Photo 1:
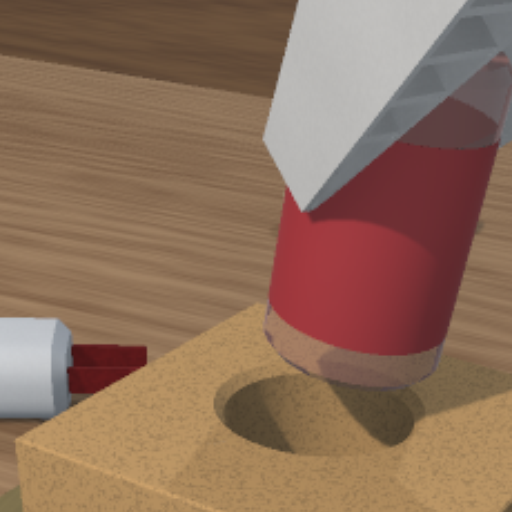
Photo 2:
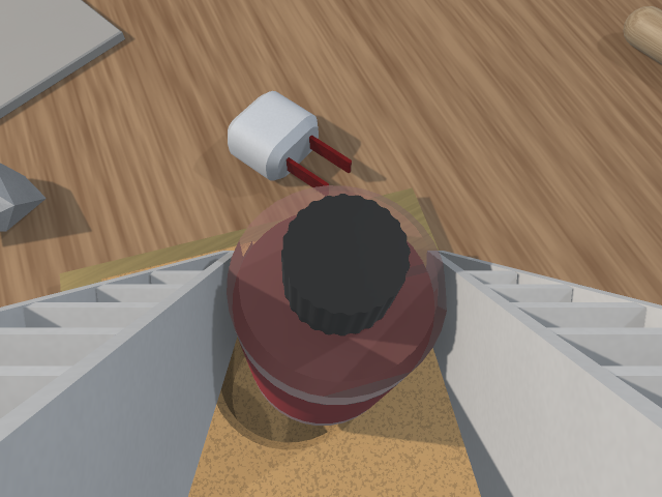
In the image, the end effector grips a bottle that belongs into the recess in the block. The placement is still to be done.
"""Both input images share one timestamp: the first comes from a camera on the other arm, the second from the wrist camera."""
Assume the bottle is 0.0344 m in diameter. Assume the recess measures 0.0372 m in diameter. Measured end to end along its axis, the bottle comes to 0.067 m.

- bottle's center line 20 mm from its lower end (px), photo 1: (371, 249)

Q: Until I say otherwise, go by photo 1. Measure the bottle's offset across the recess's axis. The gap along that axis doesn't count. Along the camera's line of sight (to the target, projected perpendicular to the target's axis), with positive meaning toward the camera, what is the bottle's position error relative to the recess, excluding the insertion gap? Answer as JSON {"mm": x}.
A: {"mm": -6}

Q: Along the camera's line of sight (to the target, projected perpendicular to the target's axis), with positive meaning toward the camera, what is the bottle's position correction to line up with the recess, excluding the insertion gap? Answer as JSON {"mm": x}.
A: {"mm": 6}

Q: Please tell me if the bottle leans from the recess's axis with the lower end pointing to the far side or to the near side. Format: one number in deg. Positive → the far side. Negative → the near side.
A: 2.4

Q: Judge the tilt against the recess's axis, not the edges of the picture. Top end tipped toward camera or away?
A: toward
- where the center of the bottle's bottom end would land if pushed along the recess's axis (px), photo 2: (322, 363)
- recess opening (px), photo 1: (319, 405)

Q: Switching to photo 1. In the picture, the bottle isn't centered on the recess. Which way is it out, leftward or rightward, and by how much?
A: Rightward, 5 mm

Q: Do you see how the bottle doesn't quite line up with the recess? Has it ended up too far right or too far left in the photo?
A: It's ended up too far right.
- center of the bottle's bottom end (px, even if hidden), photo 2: (322, 351)
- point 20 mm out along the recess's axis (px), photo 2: (286, 337)
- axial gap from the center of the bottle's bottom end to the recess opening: 9 mm
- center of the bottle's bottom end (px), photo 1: (349, 350)
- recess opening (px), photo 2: (291, 364)
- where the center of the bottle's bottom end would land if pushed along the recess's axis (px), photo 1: (346, 393)

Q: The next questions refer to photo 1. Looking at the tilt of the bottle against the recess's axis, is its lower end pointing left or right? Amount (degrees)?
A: 7.6 deg left

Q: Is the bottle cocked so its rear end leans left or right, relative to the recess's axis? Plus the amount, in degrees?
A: 7.6 deg right
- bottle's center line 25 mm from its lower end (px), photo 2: (328, 327)
